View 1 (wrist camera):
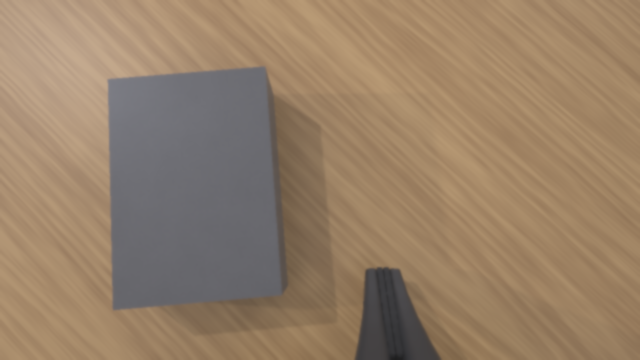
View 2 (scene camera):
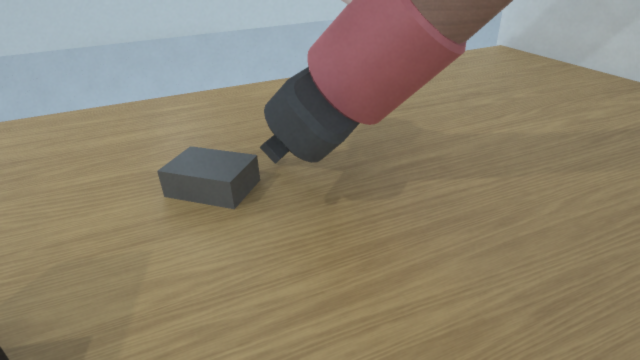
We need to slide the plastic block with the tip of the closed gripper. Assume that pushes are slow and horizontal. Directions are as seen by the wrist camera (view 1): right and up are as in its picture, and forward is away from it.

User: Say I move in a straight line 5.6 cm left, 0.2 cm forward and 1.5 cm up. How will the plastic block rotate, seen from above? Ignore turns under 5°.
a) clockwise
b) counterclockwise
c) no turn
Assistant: a
